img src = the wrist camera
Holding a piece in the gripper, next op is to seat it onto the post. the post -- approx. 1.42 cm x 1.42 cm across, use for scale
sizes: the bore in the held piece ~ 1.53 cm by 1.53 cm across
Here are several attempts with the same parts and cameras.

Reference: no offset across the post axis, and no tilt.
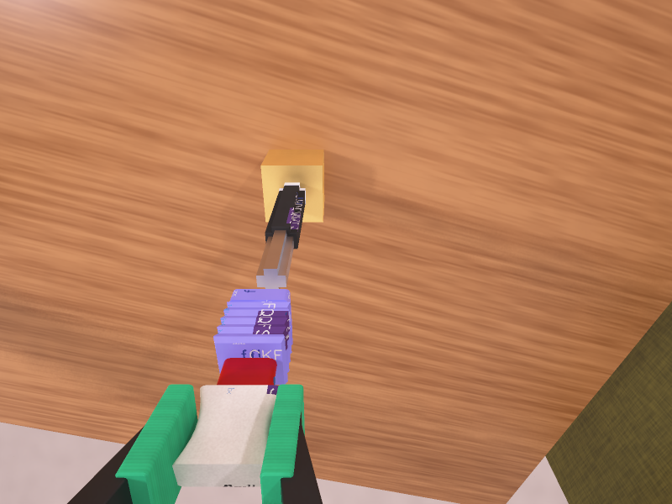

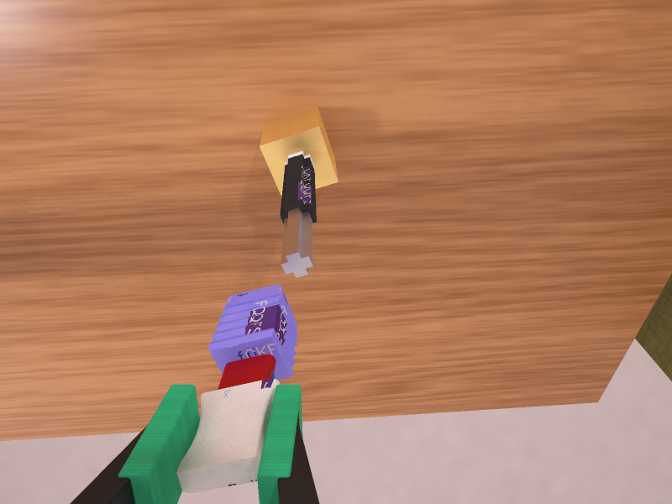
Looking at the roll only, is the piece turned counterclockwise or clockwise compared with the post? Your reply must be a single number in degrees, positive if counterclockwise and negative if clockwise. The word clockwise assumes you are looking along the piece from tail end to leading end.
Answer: -1

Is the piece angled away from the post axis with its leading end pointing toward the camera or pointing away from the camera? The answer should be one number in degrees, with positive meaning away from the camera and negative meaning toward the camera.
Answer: +7

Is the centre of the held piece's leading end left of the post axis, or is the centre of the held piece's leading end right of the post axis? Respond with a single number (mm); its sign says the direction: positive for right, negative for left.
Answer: -13.4
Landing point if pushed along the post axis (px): (268, 272)
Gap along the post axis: 27.6 mm

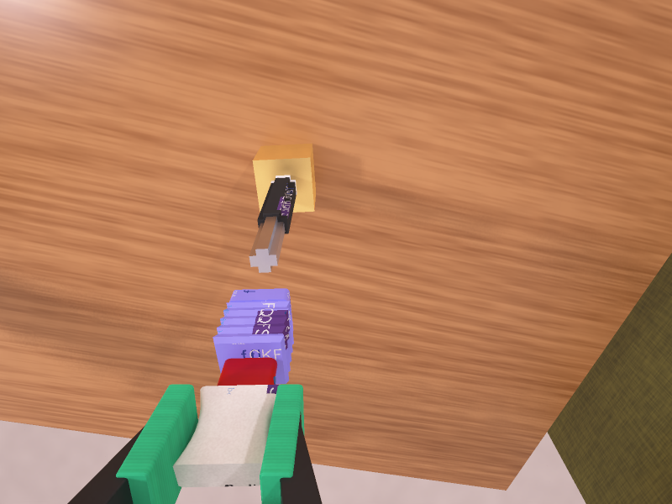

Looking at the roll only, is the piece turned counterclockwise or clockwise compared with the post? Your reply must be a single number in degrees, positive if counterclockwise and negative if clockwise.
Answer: -1

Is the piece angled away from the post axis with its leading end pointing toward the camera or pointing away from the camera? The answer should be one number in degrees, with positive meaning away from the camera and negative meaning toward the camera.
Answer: -1

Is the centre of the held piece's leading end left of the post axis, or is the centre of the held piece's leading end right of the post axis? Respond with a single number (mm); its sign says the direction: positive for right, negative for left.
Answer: +6.2
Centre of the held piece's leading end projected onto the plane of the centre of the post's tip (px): (275, 260)
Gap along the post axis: 45.3 mm

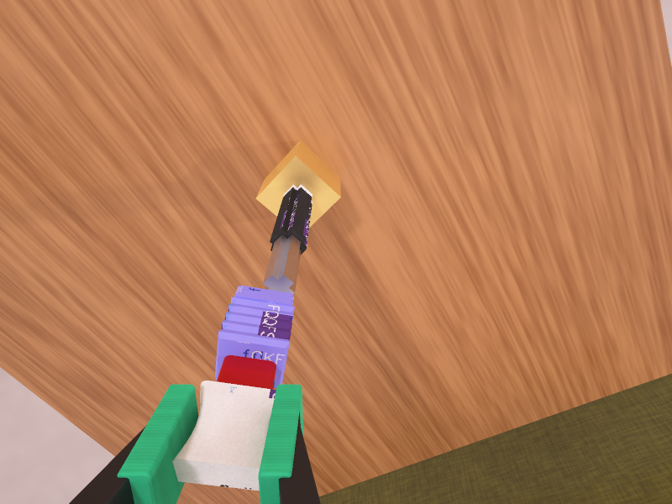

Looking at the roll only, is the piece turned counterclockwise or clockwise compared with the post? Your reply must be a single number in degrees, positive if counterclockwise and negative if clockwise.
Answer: +33

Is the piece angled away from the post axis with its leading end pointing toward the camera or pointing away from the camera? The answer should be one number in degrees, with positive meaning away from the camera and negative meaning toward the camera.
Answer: 0

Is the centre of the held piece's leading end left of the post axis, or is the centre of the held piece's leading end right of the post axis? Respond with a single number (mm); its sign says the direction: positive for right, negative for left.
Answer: -4.5
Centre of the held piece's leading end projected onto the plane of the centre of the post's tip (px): (269, 287)
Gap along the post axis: 19.3 mm

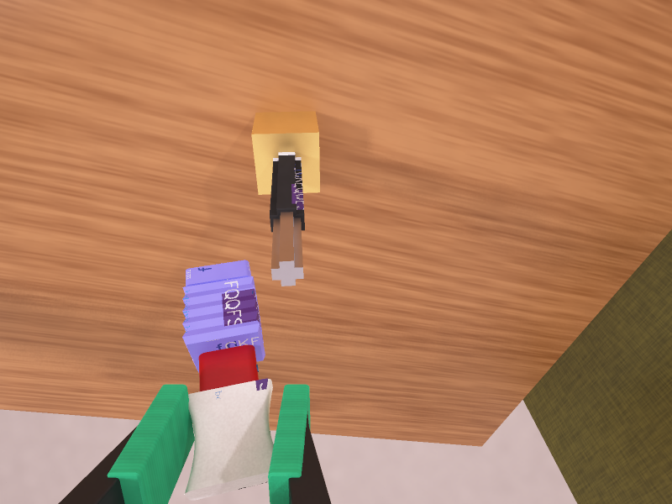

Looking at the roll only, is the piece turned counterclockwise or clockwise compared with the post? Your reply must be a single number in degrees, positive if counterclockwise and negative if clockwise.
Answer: 0

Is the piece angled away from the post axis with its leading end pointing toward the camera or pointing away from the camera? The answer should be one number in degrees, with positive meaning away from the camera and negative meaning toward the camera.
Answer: -10

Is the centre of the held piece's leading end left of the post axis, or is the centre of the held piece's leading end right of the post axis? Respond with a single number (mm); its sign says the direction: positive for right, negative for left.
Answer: -26.8
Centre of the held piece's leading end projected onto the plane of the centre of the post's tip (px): (226, 260)
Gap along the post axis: 15.3 mm

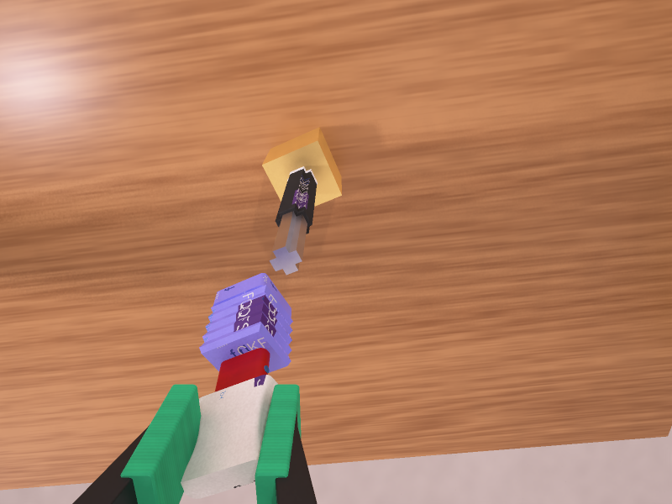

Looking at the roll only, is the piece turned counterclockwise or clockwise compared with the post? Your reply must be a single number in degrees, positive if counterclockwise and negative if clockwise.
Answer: +2

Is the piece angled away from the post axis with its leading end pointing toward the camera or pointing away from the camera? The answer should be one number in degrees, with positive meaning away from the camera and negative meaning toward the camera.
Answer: -5

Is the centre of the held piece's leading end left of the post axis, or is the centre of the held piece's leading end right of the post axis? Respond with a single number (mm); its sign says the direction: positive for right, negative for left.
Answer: -8.9
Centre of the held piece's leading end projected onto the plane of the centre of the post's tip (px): (264, 269)
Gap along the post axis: 26.7 mm

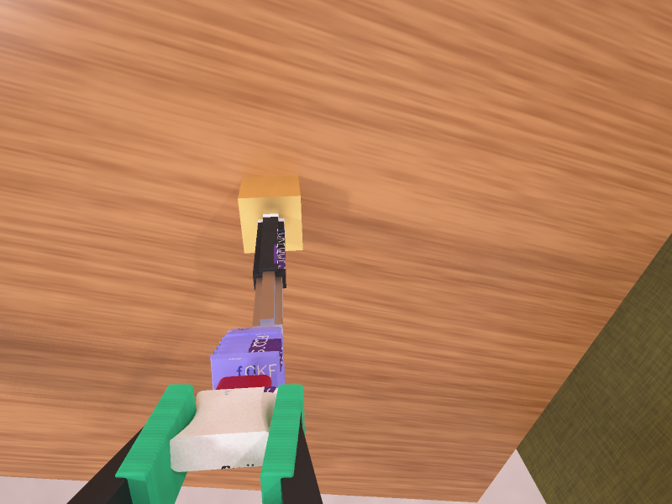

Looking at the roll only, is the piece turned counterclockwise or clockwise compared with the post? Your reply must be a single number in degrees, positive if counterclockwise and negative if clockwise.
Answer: 0

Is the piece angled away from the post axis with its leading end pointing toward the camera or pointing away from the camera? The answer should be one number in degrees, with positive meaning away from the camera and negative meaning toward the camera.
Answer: +22

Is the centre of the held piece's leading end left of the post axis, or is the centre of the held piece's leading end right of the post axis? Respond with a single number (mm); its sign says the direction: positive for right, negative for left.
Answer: -4.8
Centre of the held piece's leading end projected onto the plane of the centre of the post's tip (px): (257, 331)
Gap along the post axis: 15.0 mm

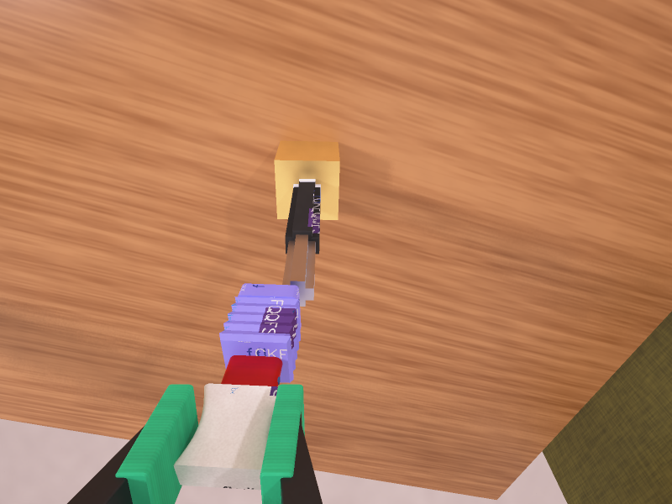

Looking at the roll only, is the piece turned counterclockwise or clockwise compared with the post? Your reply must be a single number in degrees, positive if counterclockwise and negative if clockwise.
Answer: +1

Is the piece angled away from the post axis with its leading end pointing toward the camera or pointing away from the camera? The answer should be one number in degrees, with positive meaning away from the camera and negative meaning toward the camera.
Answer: -1

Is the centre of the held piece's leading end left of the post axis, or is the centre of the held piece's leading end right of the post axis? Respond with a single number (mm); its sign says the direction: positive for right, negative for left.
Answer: -10.2
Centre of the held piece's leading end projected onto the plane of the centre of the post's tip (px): (274, 293)
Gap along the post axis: 9.5 mm
